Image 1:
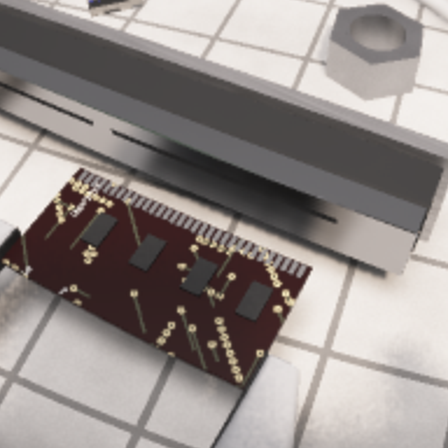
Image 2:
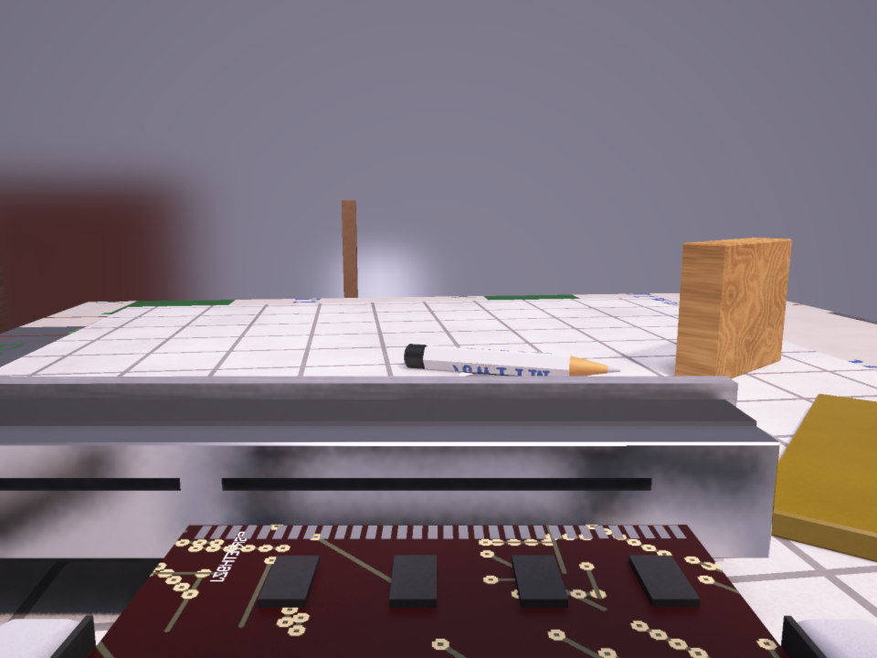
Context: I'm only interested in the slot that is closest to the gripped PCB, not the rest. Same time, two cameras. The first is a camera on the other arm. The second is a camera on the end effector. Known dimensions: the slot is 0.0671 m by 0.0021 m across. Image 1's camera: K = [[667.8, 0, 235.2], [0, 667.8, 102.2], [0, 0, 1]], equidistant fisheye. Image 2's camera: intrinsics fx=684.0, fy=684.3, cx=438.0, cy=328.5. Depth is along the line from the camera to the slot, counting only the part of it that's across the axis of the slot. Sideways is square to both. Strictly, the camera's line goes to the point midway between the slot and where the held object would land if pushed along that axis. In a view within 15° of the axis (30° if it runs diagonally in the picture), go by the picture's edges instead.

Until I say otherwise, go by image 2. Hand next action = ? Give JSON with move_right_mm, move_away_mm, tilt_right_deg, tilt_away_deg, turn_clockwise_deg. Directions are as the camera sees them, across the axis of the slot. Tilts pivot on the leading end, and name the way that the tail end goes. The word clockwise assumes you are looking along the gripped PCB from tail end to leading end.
{"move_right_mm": -0.2, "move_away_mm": 0.1, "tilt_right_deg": 0, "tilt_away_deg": 0, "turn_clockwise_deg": 0}
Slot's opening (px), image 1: x=217, y=174
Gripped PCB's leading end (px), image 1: x=188, y=216
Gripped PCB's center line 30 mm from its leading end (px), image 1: x=122, y=310
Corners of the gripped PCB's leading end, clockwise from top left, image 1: x=84, y=168, x=308, y=264, x=307, y=268, x=85, y=172
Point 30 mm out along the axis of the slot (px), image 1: x=156, y=260
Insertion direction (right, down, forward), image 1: [0.46, -0.62, 0.64]
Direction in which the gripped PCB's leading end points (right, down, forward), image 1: [0.46, -0.62, 0.63]
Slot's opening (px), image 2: x=436, y=484
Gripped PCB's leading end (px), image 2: x=438, y=529
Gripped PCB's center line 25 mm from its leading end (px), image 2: x=438, y=649
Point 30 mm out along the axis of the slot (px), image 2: x=436, y=591
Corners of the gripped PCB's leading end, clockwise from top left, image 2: x=198, y=524, x=677, y=524, x=676, y=535, x=199, y=535
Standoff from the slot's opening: 15.2 mm
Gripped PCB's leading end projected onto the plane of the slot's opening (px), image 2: x=438, y=484
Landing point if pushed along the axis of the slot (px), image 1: x=217, y=174
